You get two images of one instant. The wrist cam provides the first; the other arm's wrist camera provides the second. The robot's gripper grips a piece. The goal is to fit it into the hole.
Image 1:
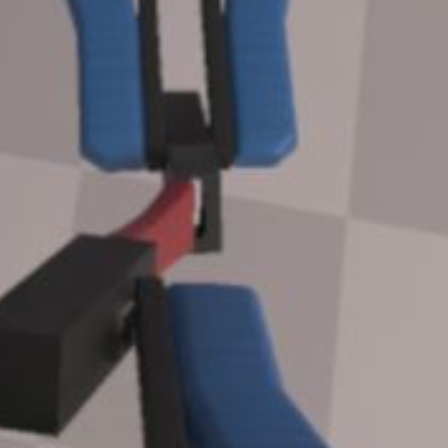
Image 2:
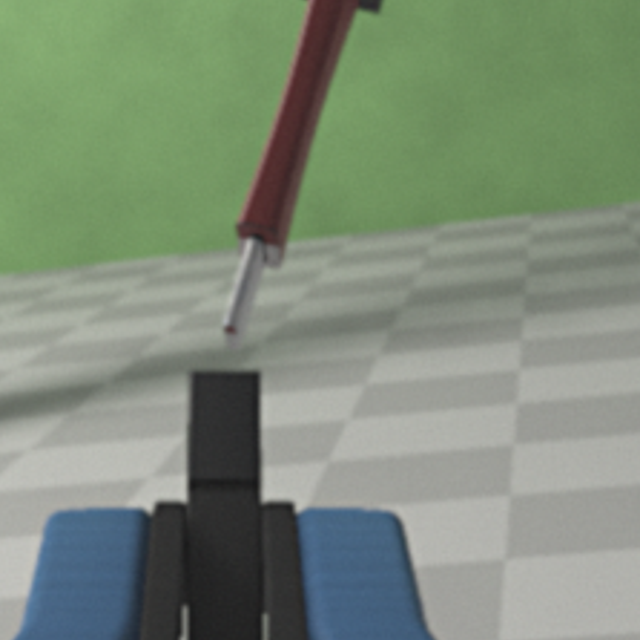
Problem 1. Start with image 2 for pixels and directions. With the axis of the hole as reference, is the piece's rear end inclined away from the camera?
no
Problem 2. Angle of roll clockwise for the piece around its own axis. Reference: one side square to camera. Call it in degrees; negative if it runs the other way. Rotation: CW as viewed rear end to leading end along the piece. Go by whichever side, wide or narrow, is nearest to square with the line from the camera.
+10
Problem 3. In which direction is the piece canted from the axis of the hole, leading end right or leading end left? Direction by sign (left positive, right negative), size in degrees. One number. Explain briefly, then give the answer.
Leading end at (231, 337)
20 mm back along its center line: (301, 106)
If it were straight, that would be at (230, 118)
The difference has a component of 69.8 px right
At about 12.62 px/mm, that's 69.8 / 12.62 = 5.5 mm
Its rear end leans asin(5.5 / 20) = 16° that way, so its leading end points left
Final answer: +16
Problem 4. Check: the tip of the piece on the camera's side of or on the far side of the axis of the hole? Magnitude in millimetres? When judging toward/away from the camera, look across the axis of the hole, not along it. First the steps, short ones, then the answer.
Image 2: leading end at (231, 337), hole at (224, 399)
Image 1: leading end at (194, 201), hole at (197, 213)
Let g be the gap along the axis, d the offset away from image 2's camera, and s the offset to the right in image 2
s ≈ 0.5 mm
In image 2 it looks 4.6 mm out along the axis: 0.89 g - 0.46 d = 4.6
In image 1 it looks -1.3 mm out along the axis: 0.36 g + 0.92 d - 0.17 s = -1.3
Solving: g = 3.7 mm, d = -2.8 mm
Final answer: camera's side, 2.8 mm
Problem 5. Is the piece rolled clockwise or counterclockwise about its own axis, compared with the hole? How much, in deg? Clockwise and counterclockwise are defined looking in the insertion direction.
clockwise, 3°
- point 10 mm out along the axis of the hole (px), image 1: (204, 249)
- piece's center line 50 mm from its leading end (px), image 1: (52, 340)
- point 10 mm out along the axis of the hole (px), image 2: (224, 283)
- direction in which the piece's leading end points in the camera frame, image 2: [-0.28, 0.88, -0.39]
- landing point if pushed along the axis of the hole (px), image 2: (231, 381)
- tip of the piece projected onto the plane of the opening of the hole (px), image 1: (192, 189)
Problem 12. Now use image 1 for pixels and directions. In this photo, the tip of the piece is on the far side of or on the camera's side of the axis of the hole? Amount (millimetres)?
camera's side, 2.9 mm
